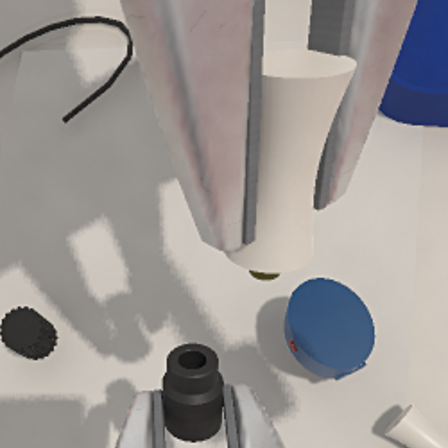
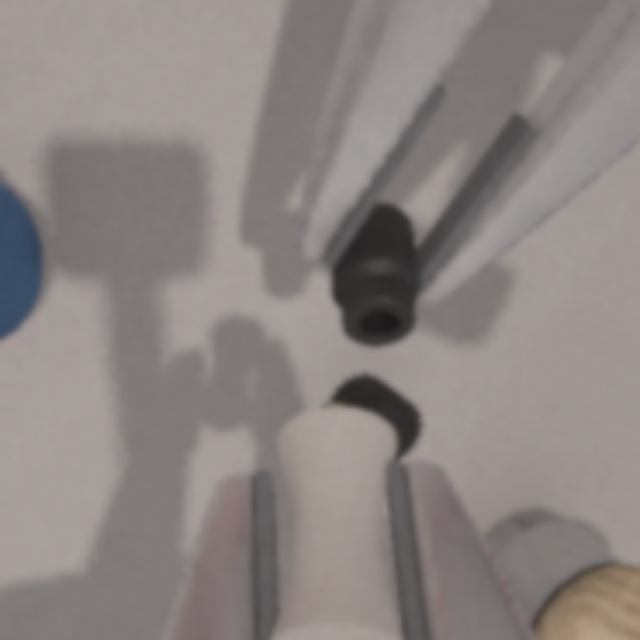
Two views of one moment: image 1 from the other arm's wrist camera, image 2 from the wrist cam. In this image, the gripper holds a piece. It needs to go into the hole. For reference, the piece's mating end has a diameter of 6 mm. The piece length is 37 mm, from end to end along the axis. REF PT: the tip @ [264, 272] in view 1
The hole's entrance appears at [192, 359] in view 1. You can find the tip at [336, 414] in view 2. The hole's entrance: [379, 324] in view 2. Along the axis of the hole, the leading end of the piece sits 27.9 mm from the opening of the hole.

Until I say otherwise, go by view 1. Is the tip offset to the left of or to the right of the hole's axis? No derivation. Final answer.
Right

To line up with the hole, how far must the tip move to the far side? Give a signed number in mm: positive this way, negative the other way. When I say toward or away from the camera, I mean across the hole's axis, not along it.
+4

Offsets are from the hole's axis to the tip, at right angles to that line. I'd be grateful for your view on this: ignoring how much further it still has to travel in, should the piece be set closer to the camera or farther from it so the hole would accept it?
farther
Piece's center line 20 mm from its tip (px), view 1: [280, 172]
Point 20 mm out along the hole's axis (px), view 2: [387, 420]
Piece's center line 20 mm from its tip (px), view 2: [337, 534]
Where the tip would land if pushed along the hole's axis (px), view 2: [328, 274]
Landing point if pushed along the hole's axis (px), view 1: [254, 374]

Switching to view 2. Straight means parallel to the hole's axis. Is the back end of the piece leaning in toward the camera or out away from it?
toward
